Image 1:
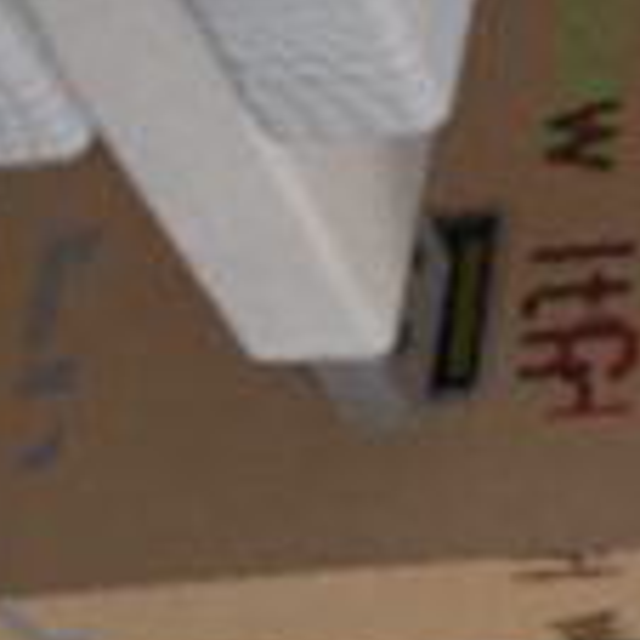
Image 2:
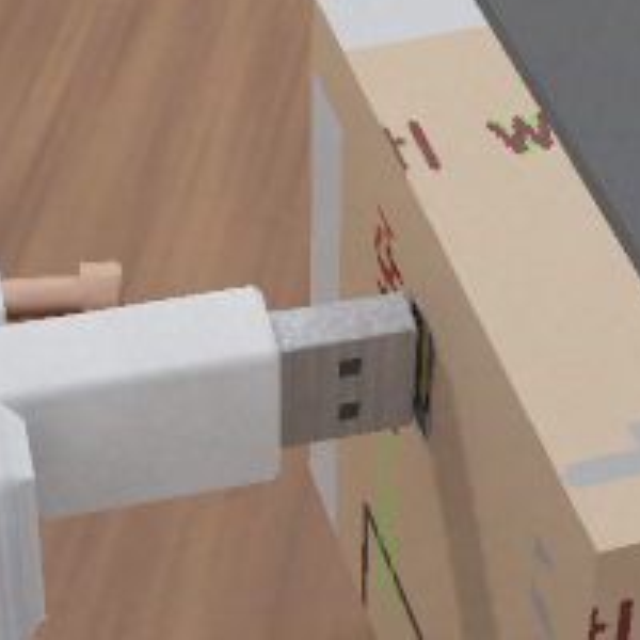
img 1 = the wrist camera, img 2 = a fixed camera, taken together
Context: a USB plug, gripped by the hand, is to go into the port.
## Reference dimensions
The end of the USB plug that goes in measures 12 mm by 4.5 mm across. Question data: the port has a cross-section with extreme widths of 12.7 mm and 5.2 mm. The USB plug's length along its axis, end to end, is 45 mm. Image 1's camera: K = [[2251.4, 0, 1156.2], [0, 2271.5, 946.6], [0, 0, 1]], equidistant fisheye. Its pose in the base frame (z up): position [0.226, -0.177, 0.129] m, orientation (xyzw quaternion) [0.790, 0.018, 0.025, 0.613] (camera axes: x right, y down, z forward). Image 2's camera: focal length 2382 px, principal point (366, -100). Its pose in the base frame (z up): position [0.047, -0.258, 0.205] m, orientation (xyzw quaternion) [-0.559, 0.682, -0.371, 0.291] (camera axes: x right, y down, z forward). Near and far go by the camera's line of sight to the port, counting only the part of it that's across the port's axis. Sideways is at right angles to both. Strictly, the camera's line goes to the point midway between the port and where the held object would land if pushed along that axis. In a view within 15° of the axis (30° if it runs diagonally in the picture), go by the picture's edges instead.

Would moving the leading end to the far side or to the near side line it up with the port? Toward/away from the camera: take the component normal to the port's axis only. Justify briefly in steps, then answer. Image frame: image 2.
Image 2: leading end at (408, 358), port at (419, 370)
Image 1: leading end at (401, 346), port at (449, 302)
Let g be the gap along the axis, d the offset away from image 2's camera, and s the offset downward in image 2
s ≈ -1.2 mm
In image 2 it looks 0.7 mm out along the axis: 0.97 g + 0.25 d = 0.7
In image 1 it looks -3.8 mm across the axis (right is positive): 0.97 d - 0.22 s = -3.8
Solving: g = 1.8 mm, d = -4.2 mm
Final answer: far side
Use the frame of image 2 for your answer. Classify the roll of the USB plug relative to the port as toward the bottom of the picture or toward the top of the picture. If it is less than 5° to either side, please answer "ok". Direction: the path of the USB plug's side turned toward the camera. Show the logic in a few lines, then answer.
Across its leading end, its midline runs from (401, 339) to (415, 378)
Matched to the port, that would run from (401, 340) to (415, 377)
So it's rolled about 2° toward the bottom of the picture
Final answer: ok
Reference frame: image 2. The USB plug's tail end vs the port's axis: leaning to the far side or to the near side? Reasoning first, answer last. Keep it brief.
If it were straight, the USB plug would be seen about 76° from end-on
It's seen about 78° from end-on
Its tail end leans 78 - 76 = 2° to the far side, so its leading end points to the near side
Final answer: far side
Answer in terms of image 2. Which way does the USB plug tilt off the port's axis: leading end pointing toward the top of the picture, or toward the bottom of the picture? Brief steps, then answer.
Leading end at (408, 358)
30 mm back along its center line: (54, 418)
If it were straight, that would be at (58, 434)
The difference has a component of 16.3 px toward the top of the picture
At about 12.5 px/mm, that's 16.3 / 12.5 = 1.3 mm
Its tail end leans asin(1.3 / 30) = 2° that way, so its leading end points toward the bottom of the picture
Final answer: down
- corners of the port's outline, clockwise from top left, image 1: (422, 220), (500, 211), (477, 389), (397, 397)
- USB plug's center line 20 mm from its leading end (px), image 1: (300, 164)
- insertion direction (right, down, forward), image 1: [0.04, 0.25, 0.97]
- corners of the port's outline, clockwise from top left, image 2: (412, 296), (432, 337), (427, 444), (407, 402)
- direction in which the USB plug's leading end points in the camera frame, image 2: [0.97, -0.12, 0.21]
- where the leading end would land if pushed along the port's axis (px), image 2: (428, 354)
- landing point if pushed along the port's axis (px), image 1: (411, 360)
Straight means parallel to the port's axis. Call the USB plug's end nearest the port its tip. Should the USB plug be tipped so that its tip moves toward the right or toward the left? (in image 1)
Its tip should move toward the right.
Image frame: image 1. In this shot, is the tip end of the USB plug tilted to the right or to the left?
It's tilted to the left.
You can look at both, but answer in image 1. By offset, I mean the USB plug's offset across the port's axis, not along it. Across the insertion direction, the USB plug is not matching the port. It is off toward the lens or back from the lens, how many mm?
Toward the lens, 2.0 mm.
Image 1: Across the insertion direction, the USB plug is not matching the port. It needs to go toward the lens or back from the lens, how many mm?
Back from the lens, 2.0 mm.
